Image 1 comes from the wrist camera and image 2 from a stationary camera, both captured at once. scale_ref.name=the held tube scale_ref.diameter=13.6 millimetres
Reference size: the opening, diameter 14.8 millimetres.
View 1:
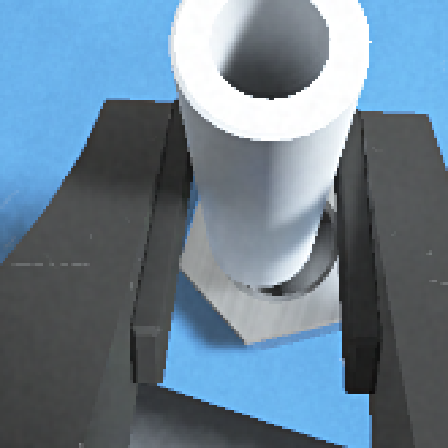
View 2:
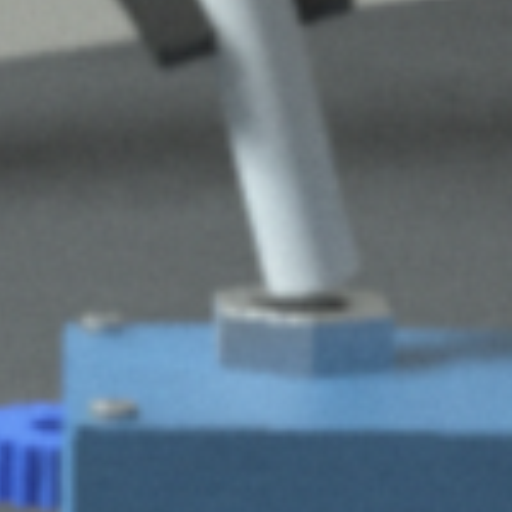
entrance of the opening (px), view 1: (277, 239)
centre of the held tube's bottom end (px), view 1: (260, 235)
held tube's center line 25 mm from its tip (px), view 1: (262, 197)
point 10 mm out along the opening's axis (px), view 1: (257, 226)
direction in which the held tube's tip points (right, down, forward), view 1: [-0.02, 0.37, 0.93]
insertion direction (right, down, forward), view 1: [0.26, 0.36, 0.90]
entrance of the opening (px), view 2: (304, 301)
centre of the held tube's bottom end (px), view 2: (313, 278)
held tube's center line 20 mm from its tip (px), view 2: (282, 149)
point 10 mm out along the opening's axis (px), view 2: (306, 234)
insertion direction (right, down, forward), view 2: [-0.03, 1.00, 0.04]
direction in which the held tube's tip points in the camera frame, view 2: [0.24, 0.96, 0.13]
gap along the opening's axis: 3.5 mm
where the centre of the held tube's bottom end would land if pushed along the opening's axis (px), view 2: (313, 301)
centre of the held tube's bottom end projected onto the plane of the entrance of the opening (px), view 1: (267, 239)

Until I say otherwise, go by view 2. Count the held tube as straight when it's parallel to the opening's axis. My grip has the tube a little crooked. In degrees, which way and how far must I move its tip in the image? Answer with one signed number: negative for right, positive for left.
15°
